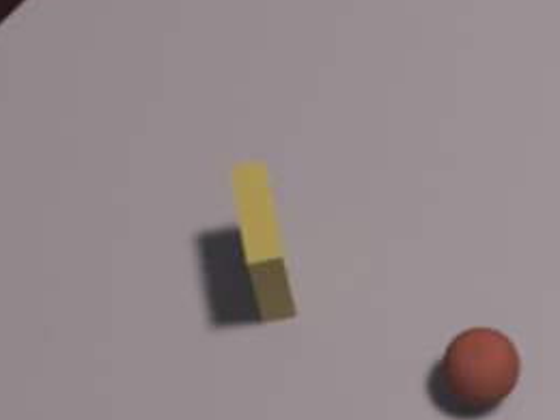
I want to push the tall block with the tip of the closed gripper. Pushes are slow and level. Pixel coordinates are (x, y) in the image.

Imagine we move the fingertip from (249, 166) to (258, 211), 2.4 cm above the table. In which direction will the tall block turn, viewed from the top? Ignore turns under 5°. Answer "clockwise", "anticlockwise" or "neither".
neither
